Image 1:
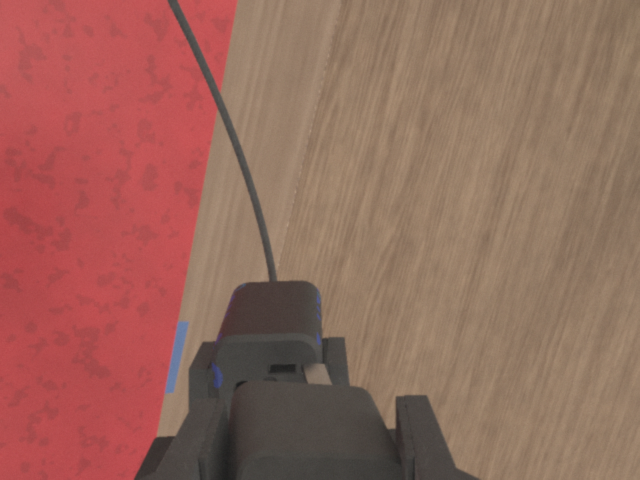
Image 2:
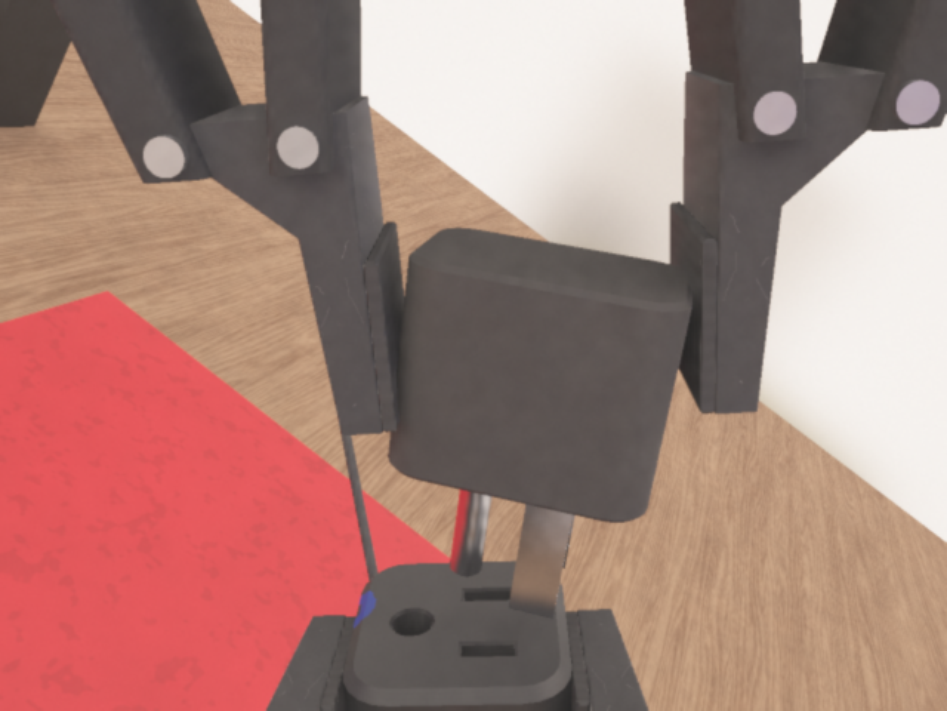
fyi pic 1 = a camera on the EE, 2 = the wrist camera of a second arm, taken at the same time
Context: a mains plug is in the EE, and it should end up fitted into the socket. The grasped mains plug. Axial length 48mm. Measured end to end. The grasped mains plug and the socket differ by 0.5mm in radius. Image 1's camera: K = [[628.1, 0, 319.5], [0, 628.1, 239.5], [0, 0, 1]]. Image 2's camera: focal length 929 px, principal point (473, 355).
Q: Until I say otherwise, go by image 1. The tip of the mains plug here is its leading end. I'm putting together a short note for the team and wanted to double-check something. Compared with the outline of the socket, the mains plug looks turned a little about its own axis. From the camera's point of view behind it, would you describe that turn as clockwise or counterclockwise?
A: Clockwise
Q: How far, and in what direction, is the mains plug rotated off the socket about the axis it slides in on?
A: 11 degrees clockwise
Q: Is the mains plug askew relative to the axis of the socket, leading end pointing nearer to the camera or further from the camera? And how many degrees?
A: 1° further
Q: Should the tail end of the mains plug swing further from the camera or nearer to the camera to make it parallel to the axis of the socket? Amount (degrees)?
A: 1° further
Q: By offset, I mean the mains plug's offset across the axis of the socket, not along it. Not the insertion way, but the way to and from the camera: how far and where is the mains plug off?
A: 5 mm too close to the camera
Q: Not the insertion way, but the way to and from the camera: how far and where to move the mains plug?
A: 5 mm farther from the camera
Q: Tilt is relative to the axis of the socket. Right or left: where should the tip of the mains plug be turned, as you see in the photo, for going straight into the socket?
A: right
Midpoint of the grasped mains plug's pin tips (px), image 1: (290, 384)
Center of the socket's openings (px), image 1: (265, 389)
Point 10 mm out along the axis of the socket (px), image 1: (262, 409)
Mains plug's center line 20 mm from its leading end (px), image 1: (300, 425)
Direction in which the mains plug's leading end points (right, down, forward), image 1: [-0.17, -0.28, 0.95]
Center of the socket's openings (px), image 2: (452, 620)
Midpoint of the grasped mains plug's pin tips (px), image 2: (503, 578)
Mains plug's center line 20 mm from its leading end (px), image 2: (523, 456)
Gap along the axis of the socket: 4 mm
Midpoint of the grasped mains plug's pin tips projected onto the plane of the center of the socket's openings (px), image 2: (504, 603)
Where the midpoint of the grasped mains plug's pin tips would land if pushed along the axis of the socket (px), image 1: (291, 376)
